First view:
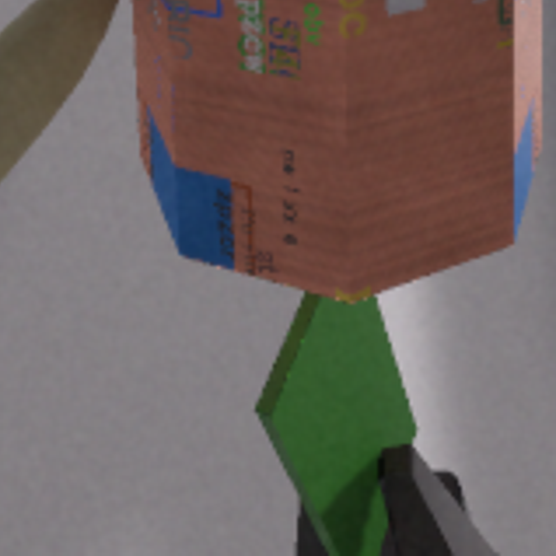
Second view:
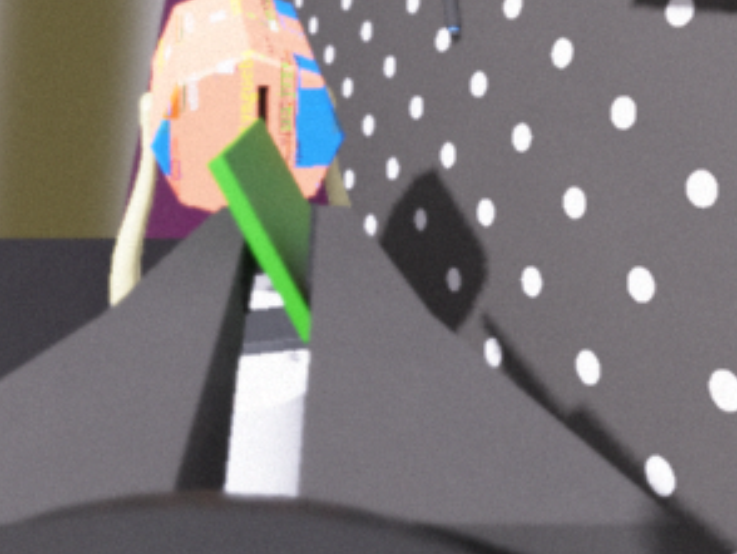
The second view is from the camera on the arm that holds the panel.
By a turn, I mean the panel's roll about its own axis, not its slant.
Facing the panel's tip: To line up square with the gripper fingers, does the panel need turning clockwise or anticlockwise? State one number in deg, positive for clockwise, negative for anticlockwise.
-29
